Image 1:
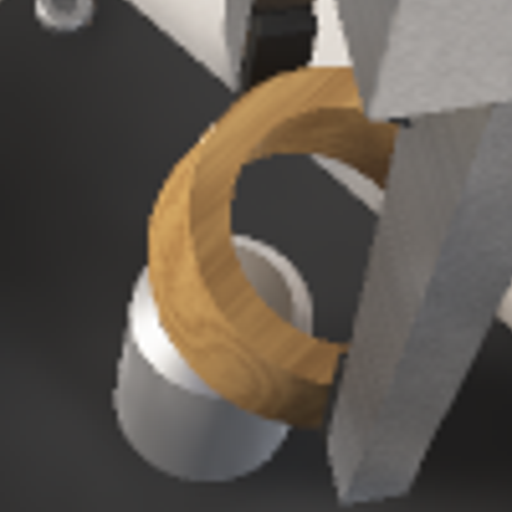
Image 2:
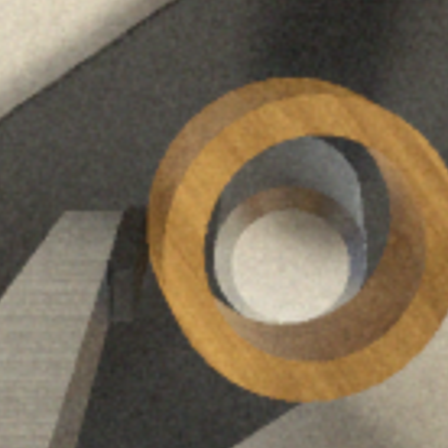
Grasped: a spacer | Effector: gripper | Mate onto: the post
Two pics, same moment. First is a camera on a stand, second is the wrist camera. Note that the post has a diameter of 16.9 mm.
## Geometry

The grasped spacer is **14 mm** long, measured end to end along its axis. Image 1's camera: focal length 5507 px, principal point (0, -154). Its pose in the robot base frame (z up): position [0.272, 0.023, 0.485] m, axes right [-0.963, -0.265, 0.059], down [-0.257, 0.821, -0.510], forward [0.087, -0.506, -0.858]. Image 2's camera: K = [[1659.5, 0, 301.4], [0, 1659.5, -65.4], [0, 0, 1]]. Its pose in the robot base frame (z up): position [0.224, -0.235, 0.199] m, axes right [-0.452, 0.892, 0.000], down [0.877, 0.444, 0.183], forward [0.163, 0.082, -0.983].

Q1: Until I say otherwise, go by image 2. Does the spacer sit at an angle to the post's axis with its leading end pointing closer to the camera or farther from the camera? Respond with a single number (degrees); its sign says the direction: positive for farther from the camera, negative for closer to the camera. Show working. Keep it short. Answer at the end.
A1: Leading end at (288, 219)
10 mm back along its center line: (308, 239)
If it were straight, that would be at (287, 254)
The difference has a component of 14.1 px closer to the camera
At about 9.5 px/mm, that's 14.1 / 9.5 = 1.5 mm
Its back end leans asin(1.5 / 10) = 9° that way, so its leading end points farther from the camera
Answer: 9
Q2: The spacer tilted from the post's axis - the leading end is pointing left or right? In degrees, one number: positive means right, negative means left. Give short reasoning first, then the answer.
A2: Leading end at (288, 219)
10 mm back along its center line: (308, 239)
If it were straight, that would be at (287, 254)
The difference has a component of 20.1 px right
At about 10.01 px/mm, that's 20.1 / 10.01 = 2.0 mm
Its back end leans asin(2.0 / 10) = 12° that way, so its leading end points left
Answer: -12
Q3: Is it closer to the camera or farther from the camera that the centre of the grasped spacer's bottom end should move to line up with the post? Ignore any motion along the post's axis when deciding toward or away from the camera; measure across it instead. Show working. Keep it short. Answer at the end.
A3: Image 2: leading end at (288, 219), post at (290, 266)
Image 1: leading end at (304, 269), post at (224, 305)
Let g be the gap along the axis, d the offset away from image 2's camera, and s the offset to the right in image 2
s ≈ -0.3 mm
In image 2 it looks -4.9 mm out along the axis: 0.37 g + 0.93 d = -4.9
In image 1 it looks 4.8 mm out along the axis: 0.45 g - 0.34 d - 0.83 s = 4.8
Solving: g = 4.7 mm, d = -7.1 mm
Answer: farther
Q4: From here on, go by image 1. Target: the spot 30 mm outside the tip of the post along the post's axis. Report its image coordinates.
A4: (256, 155)
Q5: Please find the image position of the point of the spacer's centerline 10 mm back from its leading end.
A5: (336, 239)
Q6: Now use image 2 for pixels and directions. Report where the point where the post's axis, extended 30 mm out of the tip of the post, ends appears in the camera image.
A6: (288, 389)
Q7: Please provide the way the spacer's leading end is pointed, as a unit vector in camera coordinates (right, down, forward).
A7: [-0.20, -0.03, 0.98]
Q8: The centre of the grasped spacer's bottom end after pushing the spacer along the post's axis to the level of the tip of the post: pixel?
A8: (288, 203)
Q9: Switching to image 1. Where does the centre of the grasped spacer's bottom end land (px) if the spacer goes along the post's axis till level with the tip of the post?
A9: (298, 291)
